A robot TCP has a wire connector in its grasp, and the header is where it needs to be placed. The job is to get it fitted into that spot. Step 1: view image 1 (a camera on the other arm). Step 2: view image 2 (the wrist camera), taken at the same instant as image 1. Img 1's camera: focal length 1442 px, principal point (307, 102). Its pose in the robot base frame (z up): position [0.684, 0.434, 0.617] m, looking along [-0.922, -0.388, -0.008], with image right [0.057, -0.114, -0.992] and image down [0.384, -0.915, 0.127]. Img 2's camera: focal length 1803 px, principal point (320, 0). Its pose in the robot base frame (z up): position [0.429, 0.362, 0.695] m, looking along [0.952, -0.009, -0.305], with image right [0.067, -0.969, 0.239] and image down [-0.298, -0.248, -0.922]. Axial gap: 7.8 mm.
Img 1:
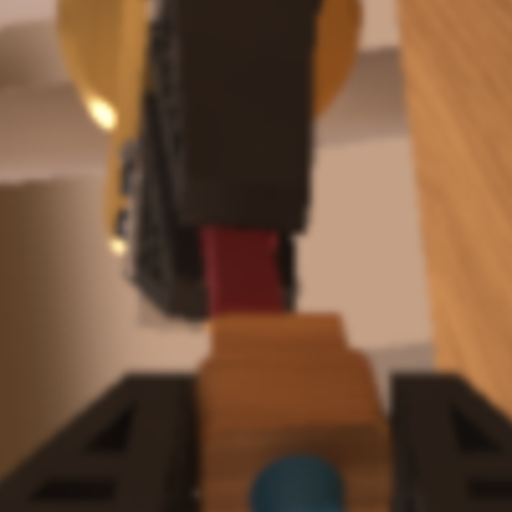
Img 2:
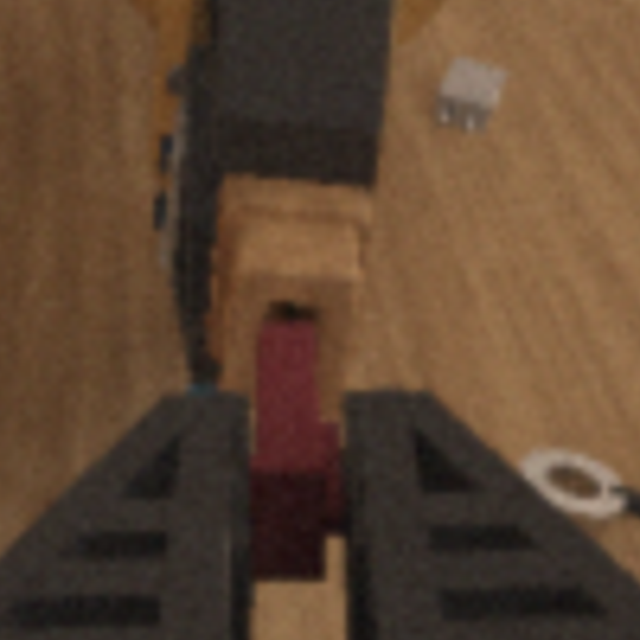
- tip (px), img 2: (287, 361)
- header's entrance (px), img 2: (290, 343)

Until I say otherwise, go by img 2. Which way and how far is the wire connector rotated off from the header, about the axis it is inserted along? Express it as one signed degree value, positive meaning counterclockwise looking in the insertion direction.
+7°

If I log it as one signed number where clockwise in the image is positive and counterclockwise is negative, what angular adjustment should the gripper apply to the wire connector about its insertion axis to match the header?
7°
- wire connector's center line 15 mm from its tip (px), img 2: (288, 460)
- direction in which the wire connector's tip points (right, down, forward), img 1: [0.10, 0.30, -0.95]
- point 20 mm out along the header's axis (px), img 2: (292, 468)

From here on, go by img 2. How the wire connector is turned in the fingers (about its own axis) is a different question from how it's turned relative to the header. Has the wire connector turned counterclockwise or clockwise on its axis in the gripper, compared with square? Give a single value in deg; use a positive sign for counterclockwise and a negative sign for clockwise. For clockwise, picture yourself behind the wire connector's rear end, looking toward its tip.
0
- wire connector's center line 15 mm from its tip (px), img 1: (240, 261)

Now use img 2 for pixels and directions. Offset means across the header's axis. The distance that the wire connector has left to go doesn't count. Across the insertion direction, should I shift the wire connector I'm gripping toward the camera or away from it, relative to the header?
I should shift it away from the camera.
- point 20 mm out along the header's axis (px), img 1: (261, 276)
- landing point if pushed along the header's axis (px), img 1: (252, 356)
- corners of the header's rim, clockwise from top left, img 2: (265, 299), (325, 305), (314, 386), (256, 380)
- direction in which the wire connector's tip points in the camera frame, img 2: [-0.02, -0.27, 0.96]
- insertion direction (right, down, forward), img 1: [0.10, 0.30, -0.95]
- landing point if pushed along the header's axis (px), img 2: (286, 317)
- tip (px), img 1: (247, 320)
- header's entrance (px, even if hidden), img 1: (275, 360)

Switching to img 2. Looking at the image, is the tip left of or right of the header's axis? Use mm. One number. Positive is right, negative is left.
-0.3
